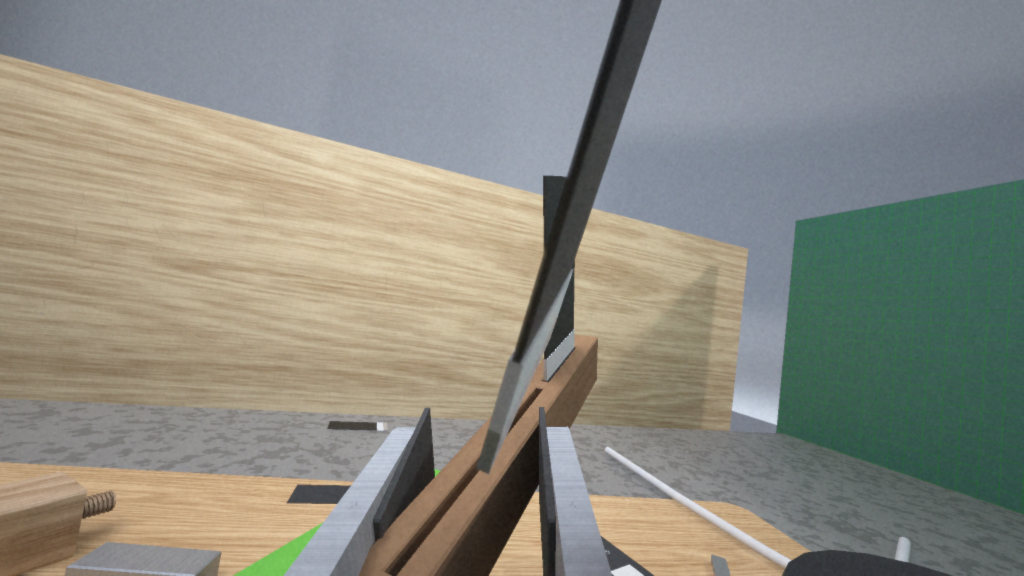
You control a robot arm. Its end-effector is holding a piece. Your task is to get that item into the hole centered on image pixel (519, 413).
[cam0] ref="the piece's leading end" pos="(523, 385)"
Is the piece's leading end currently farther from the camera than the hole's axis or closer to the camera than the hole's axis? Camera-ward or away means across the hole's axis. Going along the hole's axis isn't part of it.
closer
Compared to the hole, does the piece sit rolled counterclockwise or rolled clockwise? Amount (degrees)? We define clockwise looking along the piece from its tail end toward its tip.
counterclockwise, 10°
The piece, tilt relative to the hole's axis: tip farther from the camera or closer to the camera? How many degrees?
farther, 8°
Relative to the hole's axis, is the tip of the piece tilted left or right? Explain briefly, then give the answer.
Tip at (523, 385)
30 mm back along its center line: (626, 66)
If it were straight, that would be at (516, 64)
The difference has a component of 103.4 px right
At about 12.54 px/mm, that's 103.4 / 12.54 = 8.2 mm
Its tail end leans asin(8.2 / 30) = 16° that way, so its tip points left
Final answer: left
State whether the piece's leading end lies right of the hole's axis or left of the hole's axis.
right
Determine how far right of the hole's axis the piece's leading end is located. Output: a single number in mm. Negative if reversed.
0.7
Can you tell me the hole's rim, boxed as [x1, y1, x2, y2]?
[488, 386, 543, 446]
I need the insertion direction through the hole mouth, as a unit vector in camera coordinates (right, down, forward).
[0.02, 0.97, 0.25]
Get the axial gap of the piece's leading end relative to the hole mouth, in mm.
29.2 mm
